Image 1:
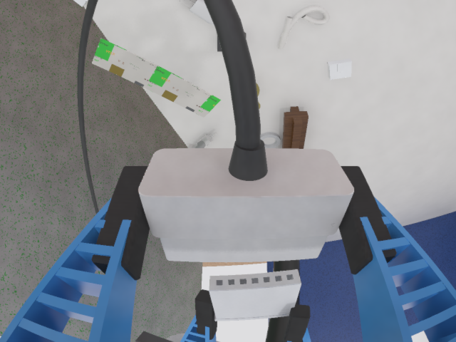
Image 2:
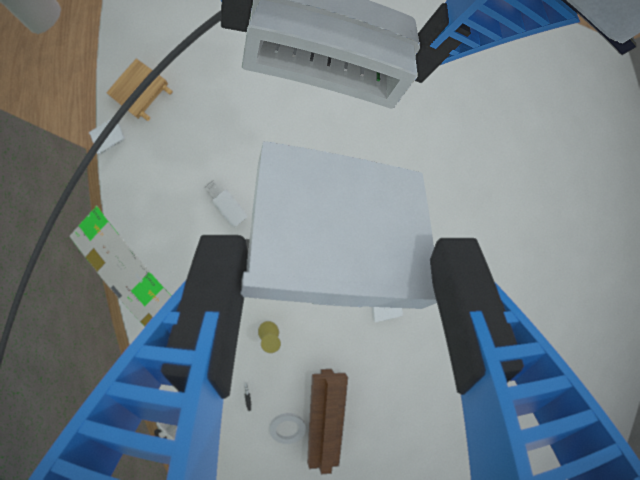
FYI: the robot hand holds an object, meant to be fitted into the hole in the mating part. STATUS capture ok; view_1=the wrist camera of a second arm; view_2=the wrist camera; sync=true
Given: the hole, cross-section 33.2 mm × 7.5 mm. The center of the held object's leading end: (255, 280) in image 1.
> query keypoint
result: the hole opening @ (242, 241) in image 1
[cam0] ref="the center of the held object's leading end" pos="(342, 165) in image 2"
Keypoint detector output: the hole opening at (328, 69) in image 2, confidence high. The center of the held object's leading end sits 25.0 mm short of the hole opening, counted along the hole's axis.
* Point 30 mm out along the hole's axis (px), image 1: (238, 289)
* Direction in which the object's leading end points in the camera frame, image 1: [-0.08, -0.86, -0.50]
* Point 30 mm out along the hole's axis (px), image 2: (313, 178)
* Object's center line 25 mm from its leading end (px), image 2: (346, 290)
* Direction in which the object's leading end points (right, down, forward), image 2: [0.01, -0.92, 0.40]
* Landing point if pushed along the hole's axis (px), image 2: (349, 78)
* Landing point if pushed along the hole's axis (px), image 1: (263, 238)
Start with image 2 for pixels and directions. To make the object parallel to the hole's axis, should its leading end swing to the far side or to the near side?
Near side
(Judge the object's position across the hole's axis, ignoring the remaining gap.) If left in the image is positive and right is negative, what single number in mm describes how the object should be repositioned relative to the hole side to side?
+5 mm
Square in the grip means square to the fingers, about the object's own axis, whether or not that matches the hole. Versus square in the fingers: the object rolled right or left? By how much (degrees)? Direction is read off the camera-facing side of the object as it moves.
Right, 16°
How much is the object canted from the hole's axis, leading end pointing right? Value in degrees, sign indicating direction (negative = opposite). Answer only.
-5
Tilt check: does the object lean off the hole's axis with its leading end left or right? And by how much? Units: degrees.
Left, 5°
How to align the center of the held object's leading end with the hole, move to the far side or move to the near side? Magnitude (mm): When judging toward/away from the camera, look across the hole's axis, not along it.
Near side, 2 mm
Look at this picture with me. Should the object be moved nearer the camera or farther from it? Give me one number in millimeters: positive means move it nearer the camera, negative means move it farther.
+2 mm
